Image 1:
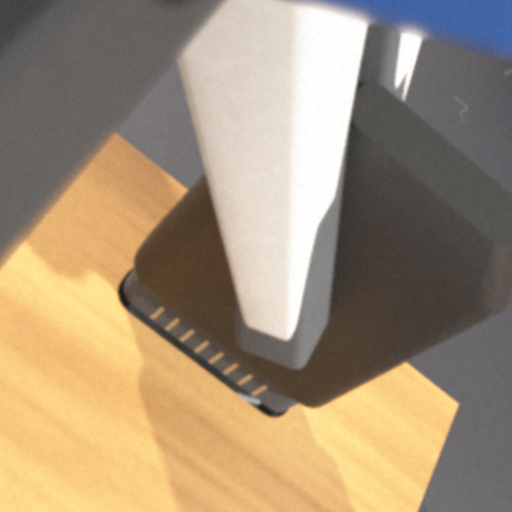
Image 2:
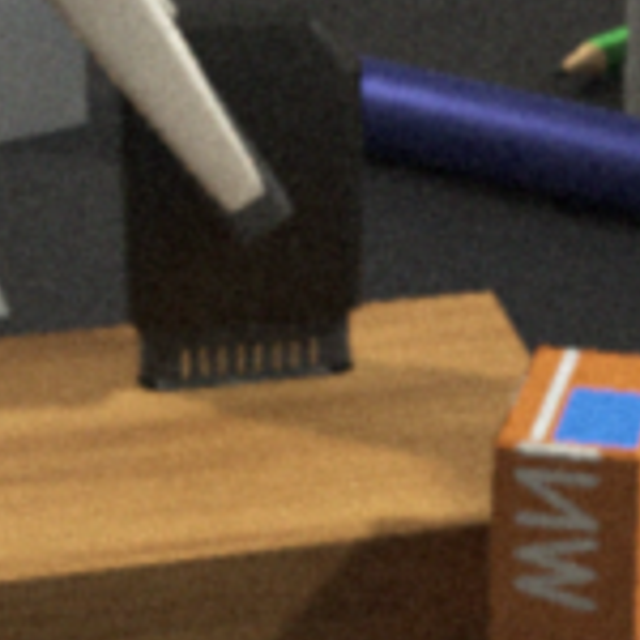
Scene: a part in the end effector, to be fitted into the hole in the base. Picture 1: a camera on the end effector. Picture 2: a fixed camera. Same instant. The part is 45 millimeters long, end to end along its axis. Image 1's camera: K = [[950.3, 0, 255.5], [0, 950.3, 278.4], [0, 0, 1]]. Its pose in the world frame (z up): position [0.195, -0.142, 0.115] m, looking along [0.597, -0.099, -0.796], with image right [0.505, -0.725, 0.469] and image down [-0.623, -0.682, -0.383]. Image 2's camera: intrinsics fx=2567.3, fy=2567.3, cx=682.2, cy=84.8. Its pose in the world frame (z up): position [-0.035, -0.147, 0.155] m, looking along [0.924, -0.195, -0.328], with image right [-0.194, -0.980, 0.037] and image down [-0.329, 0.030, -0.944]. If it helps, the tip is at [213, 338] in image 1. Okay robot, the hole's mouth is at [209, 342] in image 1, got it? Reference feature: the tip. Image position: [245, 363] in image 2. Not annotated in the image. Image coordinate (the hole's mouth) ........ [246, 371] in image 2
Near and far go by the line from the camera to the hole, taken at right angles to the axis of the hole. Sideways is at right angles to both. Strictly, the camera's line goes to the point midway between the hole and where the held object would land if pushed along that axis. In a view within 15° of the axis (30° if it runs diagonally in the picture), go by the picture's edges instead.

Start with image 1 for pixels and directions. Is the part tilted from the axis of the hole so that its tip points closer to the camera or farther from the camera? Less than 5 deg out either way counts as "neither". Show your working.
Tip at [213, 338]
30 mm back along its center line: [344, 237]
If it were straight, that would be at [344, 237]
The difference has a component of 0.0 px closer to the camera
At about 7.47 px/mm, that's 0.0 / 7.47 = 0.0 mm
Its tail end leans asin(0.0 / 30) = 0° that way
Answer: neither
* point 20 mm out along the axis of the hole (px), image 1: [288, 280]
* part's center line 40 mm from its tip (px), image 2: [239, 57]
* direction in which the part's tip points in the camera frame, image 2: [-0.04, 0.94, 0.33]
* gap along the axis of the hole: 1.0 mm
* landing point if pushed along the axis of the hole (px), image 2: [246, 371]
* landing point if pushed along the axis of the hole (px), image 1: [209, 341]

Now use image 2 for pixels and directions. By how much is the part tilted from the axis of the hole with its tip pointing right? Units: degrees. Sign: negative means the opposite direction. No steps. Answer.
0

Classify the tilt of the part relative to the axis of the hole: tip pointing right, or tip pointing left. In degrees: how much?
0 deg
